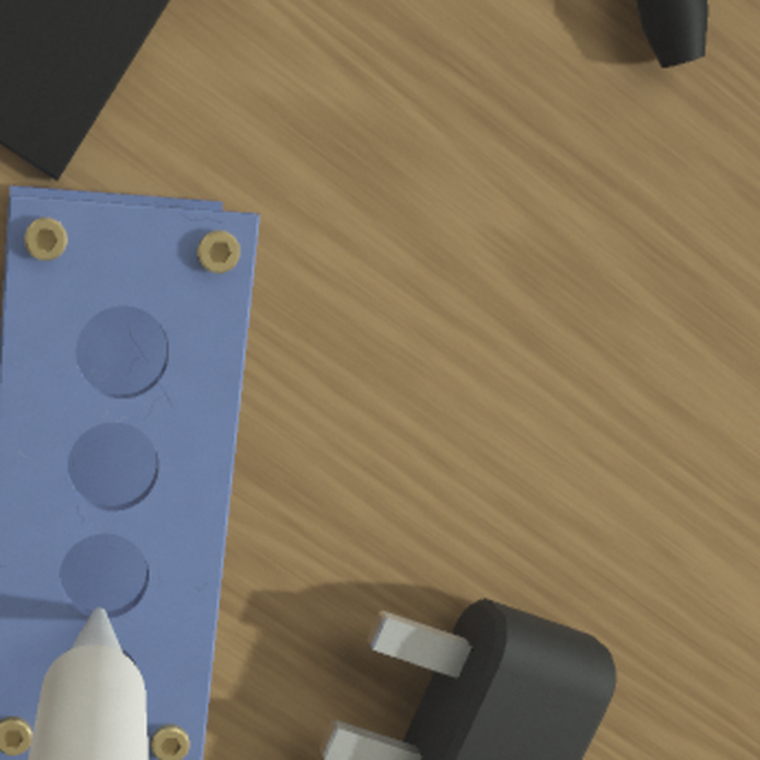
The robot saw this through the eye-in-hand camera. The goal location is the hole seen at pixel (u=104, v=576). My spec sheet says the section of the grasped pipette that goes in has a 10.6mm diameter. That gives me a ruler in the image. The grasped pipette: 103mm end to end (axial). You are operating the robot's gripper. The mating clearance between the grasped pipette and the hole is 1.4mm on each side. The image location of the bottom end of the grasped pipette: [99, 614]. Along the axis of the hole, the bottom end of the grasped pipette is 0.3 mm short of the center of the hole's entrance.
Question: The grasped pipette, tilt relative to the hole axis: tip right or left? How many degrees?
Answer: Right, 3.5°
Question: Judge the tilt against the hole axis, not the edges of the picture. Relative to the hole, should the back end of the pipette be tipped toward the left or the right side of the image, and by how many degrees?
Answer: Toward the right side, 3.5 degrees
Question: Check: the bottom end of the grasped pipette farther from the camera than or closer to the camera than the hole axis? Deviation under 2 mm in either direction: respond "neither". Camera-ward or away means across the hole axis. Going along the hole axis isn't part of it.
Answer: Farther
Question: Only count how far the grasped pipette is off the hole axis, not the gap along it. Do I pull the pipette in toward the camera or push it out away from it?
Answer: Pull it in toward the camera, 5.7 mm.
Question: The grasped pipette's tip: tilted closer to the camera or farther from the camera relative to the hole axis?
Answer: Farther
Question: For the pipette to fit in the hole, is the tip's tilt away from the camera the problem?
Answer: Yes
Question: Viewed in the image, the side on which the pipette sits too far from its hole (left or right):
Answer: Left
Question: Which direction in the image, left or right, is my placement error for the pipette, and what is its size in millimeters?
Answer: Left, 1.8 mm
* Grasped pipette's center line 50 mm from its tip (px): [90, 728]
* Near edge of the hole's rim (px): [96, 534]
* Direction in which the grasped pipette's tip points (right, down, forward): [0.03, -0.19, 0.98]
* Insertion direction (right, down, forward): [-0.05, -0.26, 0.96]
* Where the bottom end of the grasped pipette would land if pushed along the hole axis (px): [99, 614]
